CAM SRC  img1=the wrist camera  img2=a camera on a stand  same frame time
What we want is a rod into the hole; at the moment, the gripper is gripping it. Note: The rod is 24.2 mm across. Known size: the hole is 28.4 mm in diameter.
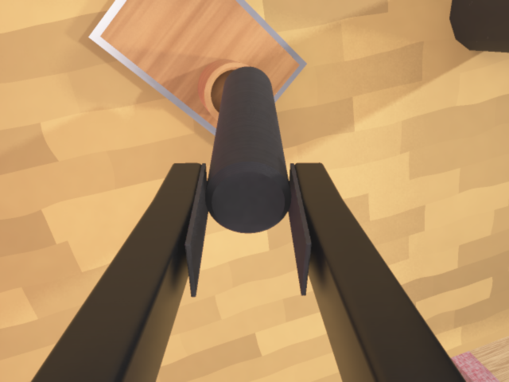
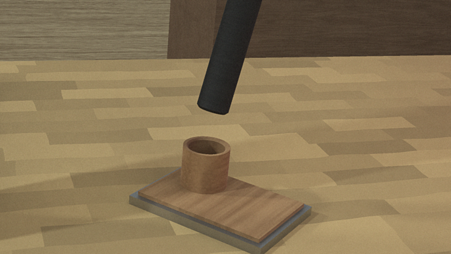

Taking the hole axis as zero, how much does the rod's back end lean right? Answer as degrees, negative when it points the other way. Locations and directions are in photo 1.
-13.4
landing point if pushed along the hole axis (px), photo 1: (234, 82)
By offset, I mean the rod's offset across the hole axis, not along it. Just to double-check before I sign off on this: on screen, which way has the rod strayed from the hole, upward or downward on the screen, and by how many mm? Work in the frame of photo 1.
Upward, 7 mm
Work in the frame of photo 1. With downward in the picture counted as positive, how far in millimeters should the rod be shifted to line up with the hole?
+7 mm
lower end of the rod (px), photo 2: (211, 110)
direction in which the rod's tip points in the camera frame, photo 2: [-0.28, 0.95, 0.16]
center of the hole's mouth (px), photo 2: (206, 145)
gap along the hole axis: 31 mm
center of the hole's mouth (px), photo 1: (235, 95)
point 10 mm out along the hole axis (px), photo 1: (239, 97)
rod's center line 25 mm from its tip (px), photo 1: (247, 107)
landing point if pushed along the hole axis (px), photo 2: (208, 149)
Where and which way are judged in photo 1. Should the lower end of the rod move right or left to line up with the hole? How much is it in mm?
0 mm
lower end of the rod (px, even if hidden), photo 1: (247, 89)
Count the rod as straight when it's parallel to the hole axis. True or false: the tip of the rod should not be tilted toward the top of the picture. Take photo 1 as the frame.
True
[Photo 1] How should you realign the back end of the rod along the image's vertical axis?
Tilt it up
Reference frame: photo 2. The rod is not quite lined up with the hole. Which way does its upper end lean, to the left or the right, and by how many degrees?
To the right, 11.4°
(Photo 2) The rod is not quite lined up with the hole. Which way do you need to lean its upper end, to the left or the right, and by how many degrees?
To the left, 11.4°
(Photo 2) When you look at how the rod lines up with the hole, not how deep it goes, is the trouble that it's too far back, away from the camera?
No
